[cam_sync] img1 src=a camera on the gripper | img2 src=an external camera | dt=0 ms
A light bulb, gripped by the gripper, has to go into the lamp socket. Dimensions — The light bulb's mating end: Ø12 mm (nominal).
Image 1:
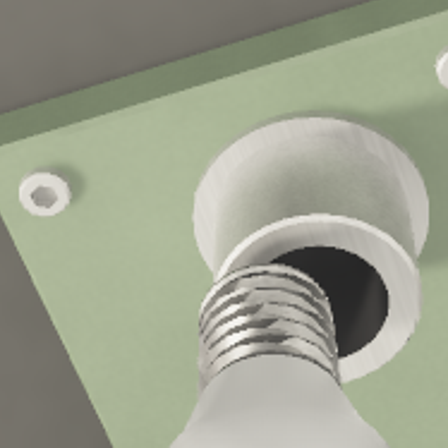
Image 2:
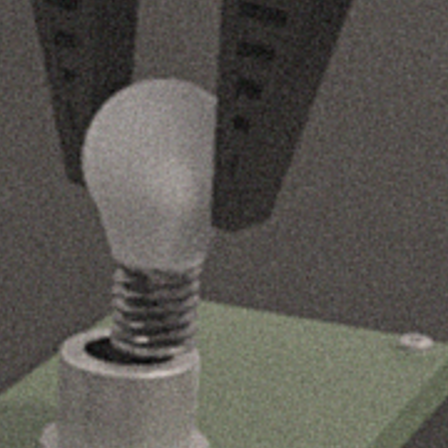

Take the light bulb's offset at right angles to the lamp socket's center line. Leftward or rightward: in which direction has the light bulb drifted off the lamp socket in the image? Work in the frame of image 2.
Rightward

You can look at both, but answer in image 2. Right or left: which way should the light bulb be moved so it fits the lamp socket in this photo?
left

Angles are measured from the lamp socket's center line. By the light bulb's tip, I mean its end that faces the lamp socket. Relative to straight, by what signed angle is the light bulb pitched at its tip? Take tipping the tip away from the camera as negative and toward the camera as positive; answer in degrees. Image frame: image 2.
+2°

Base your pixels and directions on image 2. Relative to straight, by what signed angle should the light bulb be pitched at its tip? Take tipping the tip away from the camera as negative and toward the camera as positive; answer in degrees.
-2°

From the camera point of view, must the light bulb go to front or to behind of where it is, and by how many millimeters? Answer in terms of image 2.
To behind, 4 mm

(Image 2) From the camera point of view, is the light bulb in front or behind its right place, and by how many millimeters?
In front, 4 mm
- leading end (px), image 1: (264, 314)
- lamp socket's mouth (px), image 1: (317, 305)
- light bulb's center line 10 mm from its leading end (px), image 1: (270, 395)
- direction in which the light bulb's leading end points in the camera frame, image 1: [-0.04, -0.42, 0.91]
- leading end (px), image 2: (153, 344)
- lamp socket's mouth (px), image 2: (129, 350)
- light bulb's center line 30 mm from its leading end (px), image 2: (165, 125)
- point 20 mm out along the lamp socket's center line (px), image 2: (138, 207)
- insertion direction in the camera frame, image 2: [-0.06, 0.98, 0.20]
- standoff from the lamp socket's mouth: 2 mm
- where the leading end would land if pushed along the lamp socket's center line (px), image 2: (152, 360)
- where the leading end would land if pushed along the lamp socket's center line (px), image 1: (264, 297)
